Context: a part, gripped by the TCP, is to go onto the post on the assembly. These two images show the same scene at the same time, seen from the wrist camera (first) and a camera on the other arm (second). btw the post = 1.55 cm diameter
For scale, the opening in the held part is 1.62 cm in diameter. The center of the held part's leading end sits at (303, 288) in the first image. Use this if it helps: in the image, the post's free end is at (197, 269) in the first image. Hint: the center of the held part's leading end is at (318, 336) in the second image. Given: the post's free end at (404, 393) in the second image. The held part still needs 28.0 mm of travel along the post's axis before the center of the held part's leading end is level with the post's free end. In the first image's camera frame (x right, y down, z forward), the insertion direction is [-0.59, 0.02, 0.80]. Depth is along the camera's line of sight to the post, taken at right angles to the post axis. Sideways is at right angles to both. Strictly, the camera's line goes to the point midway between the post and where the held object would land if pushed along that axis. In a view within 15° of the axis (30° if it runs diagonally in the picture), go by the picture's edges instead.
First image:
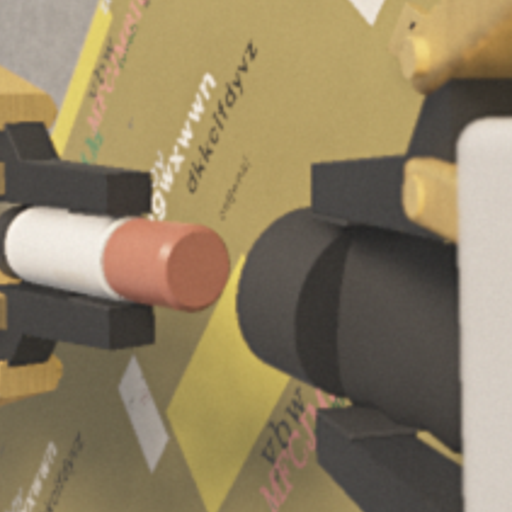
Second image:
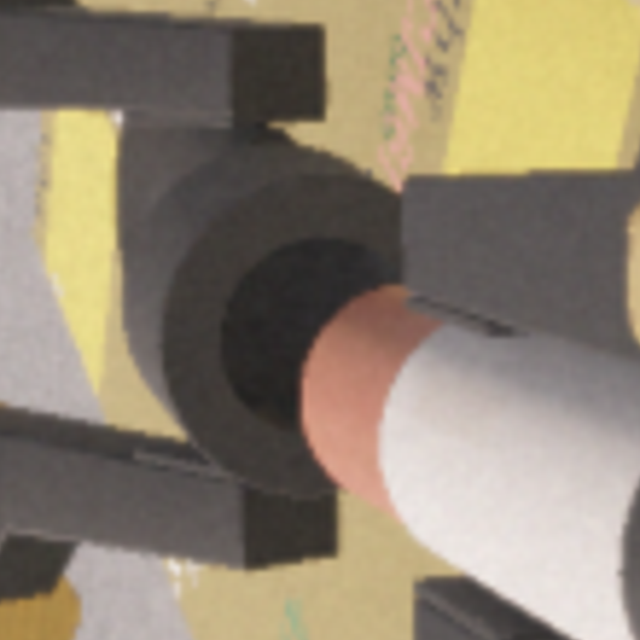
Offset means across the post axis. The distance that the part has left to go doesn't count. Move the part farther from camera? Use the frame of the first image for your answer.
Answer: No
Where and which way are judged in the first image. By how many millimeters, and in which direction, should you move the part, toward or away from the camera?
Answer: 2 mm toward the camera
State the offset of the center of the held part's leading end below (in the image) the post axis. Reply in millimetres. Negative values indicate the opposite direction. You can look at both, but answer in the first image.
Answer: 0
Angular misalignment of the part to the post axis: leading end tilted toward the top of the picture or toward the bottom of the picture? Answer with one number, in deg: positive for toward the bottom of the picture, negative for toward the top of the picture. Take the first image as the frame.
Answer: -7
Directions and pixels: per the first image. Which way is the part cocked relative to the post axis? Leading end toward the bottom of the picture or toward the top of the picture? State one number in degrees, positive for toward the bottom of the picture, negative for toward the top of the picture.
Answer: -7
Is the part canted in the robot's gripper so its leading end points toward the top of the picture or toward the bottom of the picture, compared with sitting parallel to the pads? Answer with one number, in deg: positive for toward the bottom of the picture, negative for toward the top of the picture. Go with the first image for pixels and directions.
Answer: -7
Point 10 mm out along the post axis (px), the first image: (230, 274)
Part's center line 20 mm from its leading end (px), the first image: (389, 320)
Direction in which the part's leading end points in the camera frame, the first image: [-0.59, -0.11, 0.80]
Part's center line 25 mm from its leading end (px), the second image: (243, 269)
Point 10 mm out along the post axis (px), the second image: (365, 375)
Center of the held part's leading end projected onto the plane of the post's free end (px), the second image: (423, 380)
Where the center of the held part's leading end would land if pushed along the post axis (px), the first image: (204, 272)
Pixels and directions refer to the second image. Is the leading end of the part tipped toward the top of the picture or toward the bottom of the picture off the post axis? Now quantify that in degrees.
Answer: Down, 7°
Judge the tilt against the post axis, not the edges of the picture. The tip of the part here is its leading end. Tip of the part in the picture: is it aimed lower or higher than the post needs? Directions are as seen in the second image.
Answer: lower
